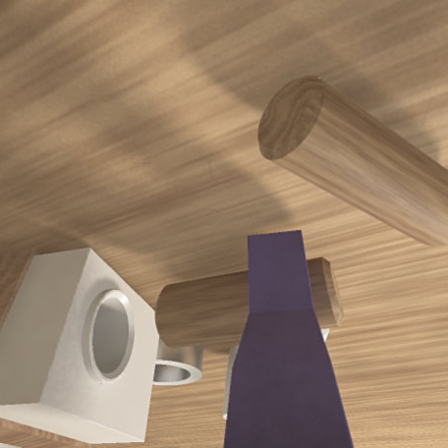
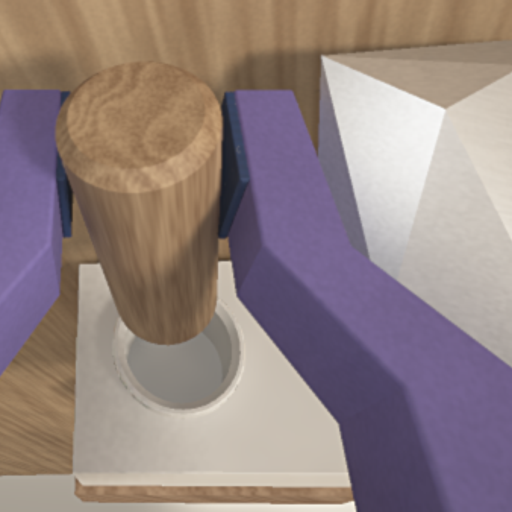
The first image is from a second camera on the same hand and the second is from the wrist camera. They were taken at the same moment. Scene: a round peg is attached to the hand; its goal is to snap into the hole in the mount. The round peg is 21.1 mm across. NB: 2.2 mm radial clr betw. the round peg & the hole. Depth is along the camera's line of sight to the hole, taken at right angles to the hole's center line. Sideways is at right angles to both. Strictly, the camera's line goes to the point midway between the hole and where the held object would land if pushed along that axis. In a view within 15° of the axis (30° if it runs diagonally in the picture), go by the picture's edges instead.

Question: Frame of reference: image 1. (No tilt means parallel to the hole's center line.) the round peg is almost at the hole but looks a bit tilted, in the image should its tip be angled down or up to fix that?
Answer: its tip should be angled up.
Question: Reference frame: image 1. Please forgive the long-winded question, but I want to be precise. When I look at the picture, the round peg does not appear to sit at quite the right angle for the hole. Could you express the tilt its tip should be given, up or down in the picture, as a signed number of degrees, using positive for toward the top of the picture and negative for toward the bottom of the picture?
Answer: +2°
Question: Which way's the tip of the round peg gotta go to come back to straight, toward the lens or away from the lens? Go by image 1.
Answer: Toward
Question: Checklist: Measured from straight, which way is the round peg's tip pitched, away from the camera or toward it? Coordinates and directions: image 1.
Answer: The tip is pitched 5° away from the camera.
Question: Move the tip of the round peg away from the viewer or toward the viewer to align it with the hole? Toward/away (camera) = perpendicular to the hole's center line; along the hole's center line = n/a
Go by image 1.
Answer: away
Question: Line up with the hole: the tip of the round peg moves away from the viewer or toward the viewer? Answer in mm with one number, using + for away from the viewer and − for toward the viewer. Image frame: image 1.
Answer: 2
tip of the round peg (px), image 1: (167, 315)
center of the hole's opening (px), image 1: (115, 333)
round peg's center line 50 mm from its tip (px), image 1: (303, 294)
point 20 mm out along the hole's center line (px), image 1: (165, 328)
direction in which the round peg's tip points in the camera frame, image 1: [-0.93, 0.25, 0.25]
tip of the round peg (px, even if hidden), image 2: (165, 296)
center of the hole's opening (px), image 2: (178, 343)
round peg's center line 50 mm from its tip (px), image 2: (143, 160)
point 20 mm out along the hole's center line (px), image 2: (182, 313)
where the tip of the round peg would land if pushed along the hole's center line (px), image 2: (162, 330)
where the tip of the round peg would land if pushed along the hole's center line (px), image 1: (113, 321)
